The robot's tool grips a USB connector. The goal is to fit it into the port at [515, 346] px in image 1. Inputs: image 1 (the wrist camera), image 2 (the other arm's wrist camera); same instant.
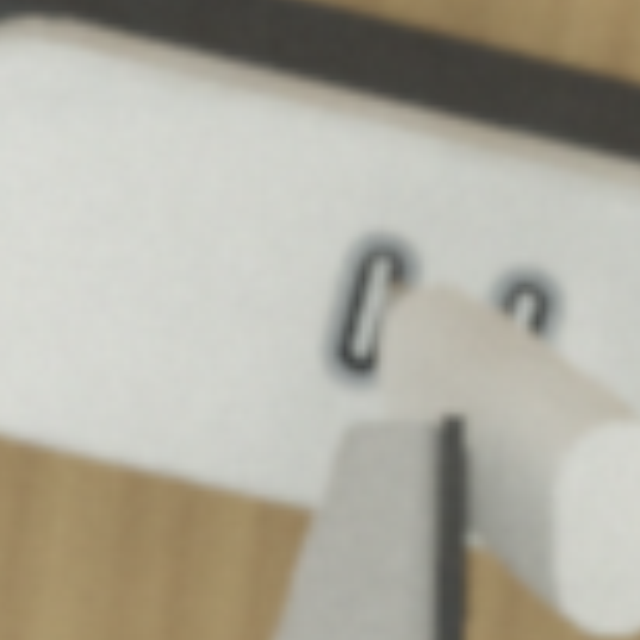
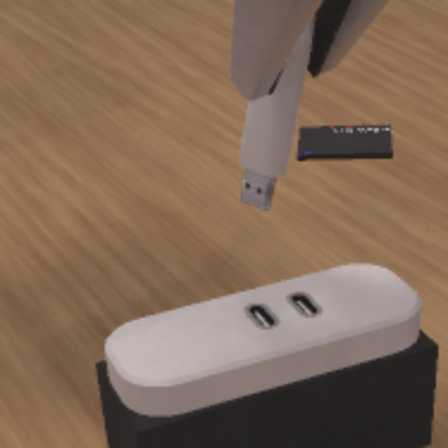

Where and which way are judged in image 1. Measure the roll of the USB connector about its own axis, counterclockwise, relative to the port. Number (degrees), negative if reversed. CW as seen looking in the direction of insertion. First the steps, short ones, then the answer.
Across its tip, its midline runs from (398, 280) to (402, 417)
Matched to the port, that would run from (416, 281) to (384, 416)
So it's rolled about 15° counterclockwise
So: 15
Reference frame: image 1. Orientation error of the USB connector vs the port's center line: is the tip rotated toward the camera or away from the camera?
away
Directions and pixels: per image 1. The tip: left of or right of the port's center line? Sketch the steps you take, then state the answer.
Tip at (400, 349), port at (515, 346)
Gap along the axis ≈ 22.8 mm
Pushed straight in, it lands at (409, 248)
Its miss has a component of 108.0 px left
Scale that way ≈ 15.01 px/mm
Offset = 108.0 / 15.01 = 7.2 mm
So: left
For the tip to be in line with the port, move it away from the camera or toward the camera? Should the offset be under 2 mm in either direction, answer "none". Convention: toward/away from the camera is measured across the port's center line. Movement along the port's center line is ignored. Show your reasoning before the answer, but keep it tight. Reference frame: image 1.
Image 1: tip at (400, 349), port at (515, 346)
Image 2: tip at (254, 205), port at (304, 304)
Let g be the gap along the axis, d the offset away from image 1's camera, and s the offset to the right in image 1
s ≈ -7.2 mm
In image 1 it looks -0.1 mm out along the axis: 0.29 g + 0.96 d + 0.06 s = -0.1
In image 2 it looks 20.0 mm out along the axis: 0.86 g - 0.4 d + 0.31 s = 20.0
Solving: g = 22.8 mm, d = -6.5 mm
So: away
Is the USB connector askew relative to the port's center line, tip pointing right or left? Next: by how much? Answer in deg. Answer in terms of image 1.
left, 18 degrees
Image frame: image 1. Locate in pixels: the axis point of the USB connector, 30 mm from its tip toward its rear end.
(573, 491)
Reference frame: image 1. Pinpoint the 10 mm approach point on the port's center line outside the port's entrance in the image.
(516, 392)
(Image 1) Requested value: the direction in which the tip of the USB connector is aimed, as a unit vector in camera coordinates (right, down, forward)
[-0.36, -0.14, 0.92]
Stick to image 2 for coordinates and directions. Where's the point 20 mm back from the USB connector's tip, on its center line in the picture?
(274, 102)
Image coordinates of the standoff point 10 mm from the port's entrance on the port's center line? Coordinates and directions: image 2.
(303, 262)
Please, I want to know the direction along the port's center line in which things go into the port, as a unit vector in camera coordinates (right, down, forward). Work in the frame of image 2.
[0.07, 0.76, 0.65]
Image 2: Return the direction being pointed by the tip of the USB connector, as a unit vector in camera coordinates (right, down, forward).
[-0.16, 0.87, 0.46]
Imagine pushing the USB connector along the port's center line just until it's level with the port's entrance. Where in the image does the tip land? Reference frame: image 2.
(258, 304)
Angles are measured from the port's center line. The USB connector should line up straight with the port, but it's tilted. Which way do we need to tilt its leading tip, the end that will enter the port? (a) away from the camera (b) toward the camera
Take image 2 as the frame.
a
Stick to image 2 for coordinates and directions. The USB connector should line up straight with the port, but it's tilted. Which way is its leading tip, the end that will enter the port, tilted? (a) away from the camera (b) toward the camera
b
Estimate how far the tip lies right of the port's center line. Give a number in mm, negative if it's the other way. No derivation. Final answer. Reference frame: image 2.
-9.7
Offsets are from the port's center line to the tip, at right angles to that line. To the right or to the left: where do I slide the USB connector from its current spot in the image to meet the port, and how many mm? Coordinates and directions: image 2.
To the right, 9.7 mm
